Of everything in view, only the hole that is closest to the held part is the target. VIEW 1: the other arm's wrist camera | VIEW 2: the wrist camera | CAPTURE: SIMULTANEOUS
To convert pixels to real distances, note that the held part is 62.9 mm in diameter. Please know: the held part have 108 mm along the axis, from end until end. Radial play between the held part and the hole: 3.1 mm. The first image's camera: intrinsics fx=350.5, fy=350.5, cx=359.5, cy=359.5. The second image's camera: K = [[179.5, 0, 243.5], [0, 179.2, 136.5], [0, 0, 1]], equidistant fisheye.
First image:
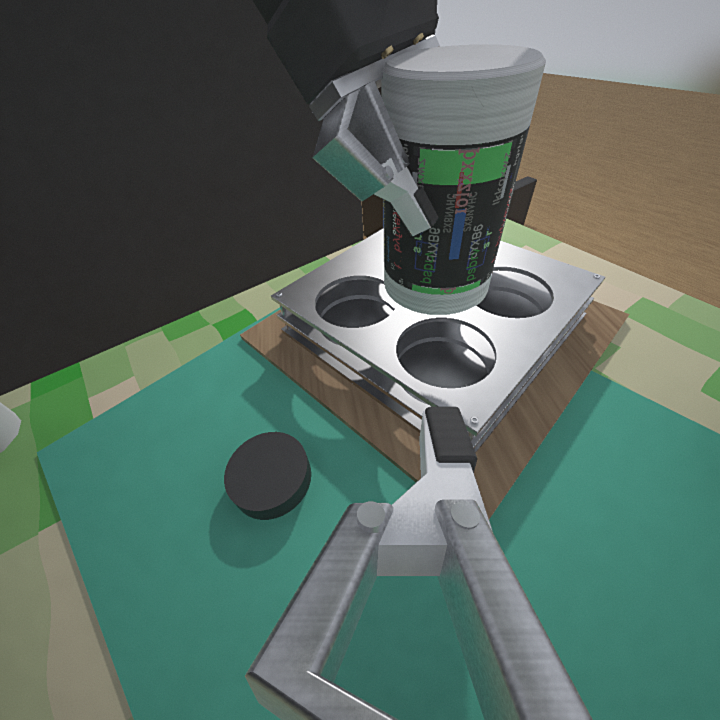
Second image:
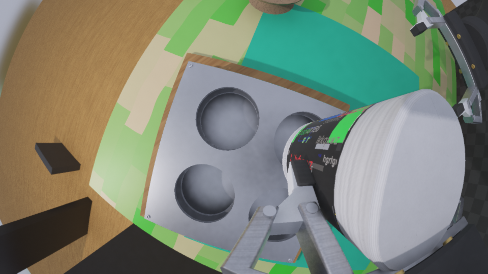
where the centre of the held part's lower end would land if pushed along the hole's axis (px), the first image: [428, 339]
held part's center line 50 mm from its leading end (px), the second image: [351, 167]
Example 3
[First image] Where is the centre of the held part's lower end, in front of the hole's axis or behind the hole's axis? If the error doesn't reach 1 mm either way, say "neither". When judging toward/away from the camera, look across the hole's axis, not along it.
behind
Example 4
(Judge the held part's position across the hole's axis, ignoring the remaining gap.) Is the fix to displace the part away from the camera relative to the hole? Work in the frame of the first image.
No
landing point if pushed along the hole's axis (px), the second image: [300, 155]
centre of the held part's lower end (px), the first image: [434, 284]
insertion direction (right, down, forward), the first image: [0.06, 0.67, 0.74]
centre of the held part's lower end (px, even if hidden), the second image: [318, 159]
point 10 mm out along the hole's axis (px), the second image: [307, 142]
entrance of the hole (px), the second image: [304, 142]
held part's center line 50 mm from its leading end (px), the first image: [444, 204]
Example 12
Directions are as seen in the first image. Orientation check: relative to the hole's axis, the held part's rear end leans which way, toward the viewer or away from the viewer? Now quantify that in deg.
0°
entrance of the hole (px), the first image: [445, 349]
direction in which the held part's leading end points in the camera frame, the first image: [0.06, 0.67, 0.74]
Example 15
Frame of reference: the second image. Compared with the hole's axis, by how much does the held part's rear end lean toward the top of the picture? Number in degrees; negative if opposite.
0
